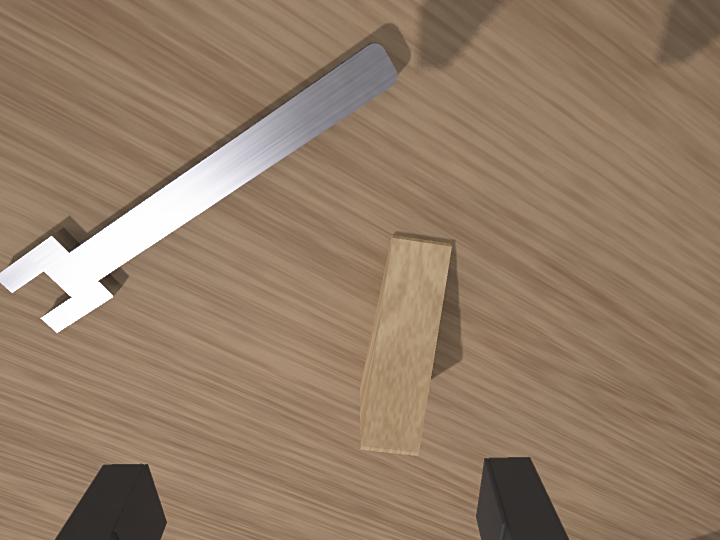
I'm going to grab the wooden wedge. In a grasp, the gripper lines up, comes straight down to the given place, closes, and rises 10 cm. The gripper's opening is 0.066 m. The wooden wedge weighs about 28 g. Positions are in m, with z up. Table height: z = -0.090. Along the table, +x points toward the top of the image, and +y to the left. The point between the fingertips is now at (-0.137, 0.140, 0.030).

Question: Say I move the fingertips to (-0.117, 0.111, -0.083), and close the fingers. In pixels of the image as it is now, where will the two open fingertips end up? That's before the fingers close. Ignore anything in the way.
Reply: (327, 205) and (495, 202)

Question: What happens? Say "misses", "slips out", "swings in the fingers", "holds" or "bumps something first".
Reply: misses

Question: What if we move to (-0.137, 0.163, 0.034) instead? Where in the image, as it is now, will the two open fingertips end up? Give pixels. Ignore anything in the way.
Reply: (37, 510) and (369, 505)

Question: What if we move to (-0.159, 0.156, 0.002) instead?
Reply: (151, 456) and (389, 451)

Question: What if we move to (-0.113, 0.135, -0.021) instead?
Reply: (226, 271) and (464, 266)
